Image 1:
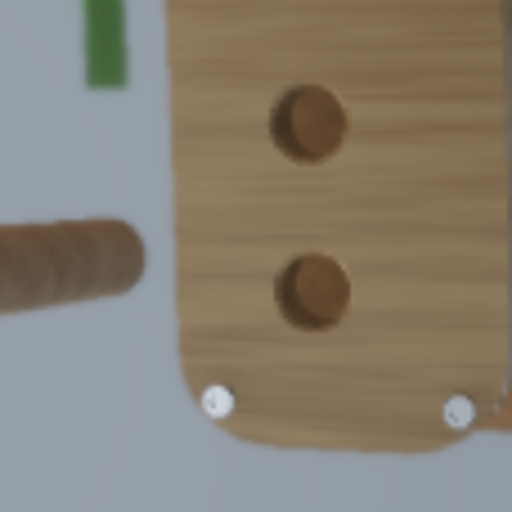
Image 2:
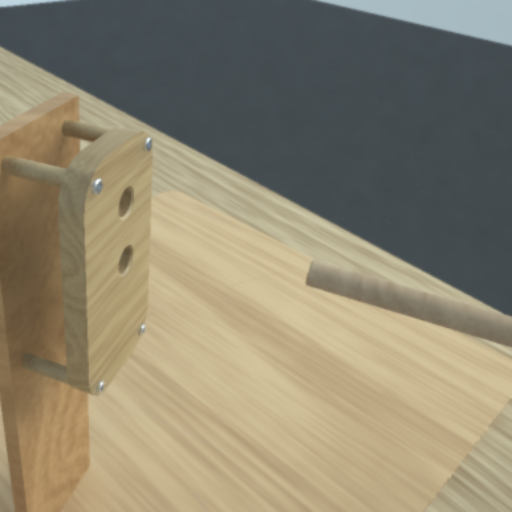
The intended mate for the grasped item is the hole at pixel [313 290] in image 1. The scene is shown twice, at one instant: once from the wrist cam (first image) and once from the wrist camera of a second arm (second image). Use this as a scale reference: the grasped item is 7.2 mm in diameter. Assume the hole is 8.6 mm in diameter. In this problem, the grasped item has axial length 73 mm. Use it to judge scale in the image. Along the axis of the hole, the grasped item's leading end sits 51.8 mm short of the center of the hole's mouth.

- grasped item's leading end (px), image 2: [308, 272]
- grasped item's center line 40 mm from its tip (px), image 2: [469, 319]
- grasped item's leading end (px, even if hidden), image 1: [112, 257]
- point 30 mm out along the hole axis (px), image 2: [229, 228]
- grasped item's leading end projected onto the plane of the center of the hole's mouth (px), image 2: [131, 225]
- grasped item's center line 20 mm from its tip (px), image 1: [10, 269]
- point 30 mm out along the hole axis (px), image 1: [230, 327]

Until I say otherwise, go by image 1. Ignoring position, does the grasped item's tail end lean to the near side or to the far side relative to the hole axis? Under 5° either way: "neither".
neither
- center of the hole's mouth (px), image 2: [126, 202]
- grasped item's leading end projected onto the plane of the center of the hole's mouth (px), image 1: [282, 210]
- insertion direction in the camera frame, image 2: [-0.92, -0.23, 0.33]
